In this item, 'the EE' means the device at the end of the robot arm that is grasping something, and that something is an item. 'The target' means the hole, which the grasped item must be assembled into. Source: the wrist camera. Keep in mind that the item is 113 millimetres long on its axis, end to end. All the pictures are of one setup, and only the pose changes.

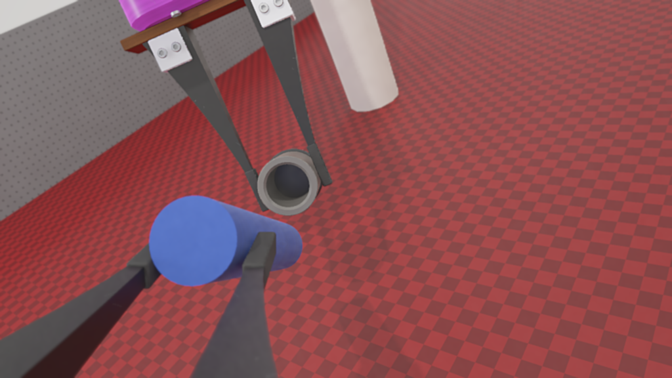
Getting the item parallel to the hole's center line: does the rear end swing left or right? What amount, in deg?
Right, 3.3°
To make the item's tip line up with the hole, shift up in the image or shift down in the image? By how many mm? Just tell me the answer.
Up, 25.7 mm
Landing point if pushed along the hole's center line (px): [285, 233]
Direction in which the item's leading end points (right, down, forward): [0.07, 0.13, 0.99]

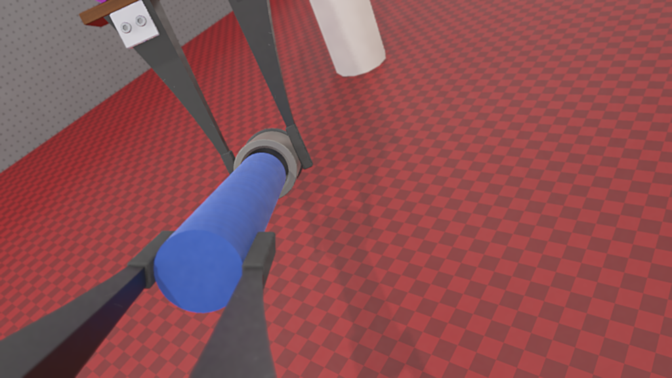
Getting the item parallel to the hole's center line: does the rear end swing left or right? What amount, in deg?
Left, 0.2°
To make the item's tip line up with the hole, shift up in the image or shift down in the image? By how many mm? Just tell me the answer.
Up, 0.3 mm
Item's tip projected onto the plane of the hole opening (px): [265, 171]
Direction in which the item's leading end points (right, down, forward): [-0.01, -0.24, 0.97]
